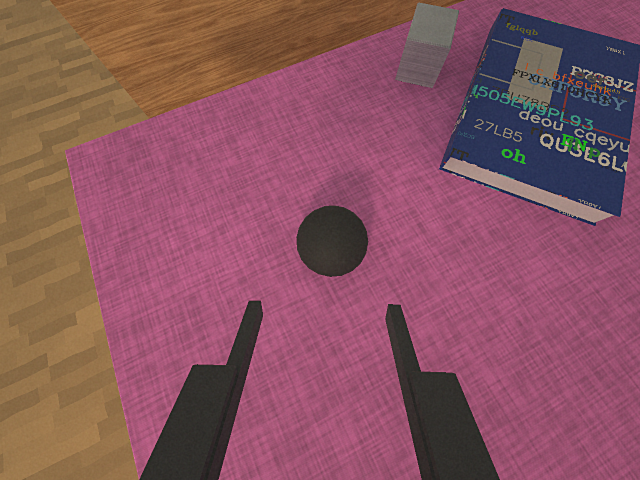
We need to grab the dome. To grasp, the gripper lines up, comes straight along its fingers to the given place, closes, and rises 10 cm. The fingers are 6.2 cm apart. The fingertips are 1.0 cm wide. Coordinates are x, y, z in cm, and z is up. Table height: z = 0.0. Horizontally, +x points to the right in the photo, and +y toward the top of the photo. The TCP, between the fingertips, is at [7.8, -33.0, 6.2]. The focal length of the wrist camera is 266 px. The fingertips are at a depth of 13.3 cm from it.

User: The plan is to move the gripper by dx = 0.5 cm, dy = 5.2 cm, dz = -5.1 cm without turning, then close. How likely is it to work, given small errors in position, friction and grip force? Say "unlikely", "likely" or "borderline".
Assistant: borderline

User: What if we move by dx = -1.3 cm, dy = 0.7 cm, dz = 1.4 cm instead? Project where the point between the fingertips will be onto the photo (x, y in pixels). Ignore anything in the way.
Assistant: [295, 291]

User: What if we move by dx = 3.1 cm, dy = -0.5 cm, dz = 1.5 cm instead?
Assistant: [394, 320]

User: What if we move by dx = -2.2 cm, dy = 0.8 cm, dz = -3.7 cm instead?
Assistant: [290, 299]

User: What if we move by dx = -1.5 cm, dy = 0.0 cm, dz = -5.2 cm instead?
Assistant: [302, 313]

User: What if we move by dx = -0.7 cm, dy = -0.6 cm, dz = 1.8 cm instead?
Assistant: [308, 320]

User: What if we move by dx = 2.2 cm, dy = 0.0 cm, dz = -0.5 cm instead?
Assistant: [366, 310]

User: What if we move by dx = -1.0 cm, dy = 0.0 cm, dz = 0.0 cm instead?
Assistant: [303, 309]

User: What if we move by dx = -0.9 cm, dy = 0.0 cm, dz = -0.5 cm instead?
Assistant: [306, 311]
